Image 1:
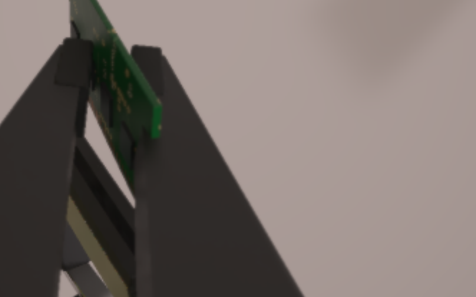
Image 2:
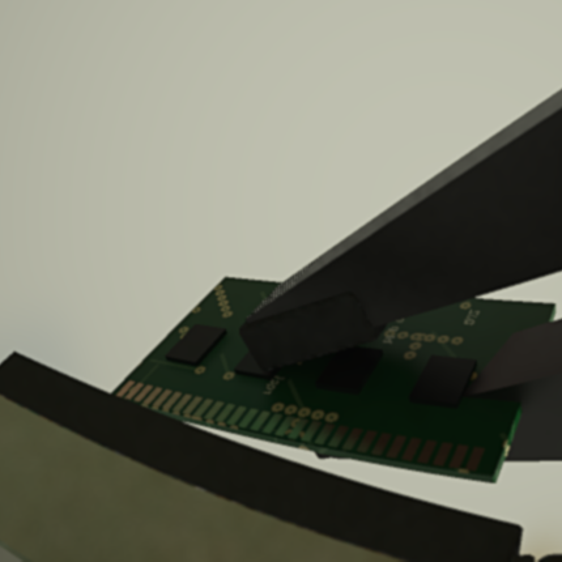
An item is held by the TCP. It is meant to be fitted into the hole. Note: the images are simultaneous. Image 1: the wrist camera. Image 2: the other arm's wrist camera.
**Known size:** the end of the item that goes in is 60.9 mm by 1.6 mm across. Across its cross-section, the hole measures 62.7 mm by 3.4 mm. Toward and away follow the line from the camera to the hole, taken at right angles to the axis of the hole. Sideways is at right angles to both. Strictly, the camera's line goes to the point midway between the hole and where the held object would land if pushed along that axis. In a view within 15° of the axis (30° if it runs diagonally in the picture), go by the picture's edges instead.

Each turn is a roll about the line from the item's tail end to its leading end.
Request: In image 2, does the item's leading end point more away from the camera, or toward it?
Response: Toward

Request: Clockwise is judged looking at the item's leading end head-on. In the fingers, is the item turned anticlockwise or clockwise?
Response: Clockwise

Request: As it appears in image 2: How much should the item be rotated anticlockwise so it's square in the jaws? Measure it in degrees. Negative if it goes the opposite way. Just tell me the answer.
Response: 20

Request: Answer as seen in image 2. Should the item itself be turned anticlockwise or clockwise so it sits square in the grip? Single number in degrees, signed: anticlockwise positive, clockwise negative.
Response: 20
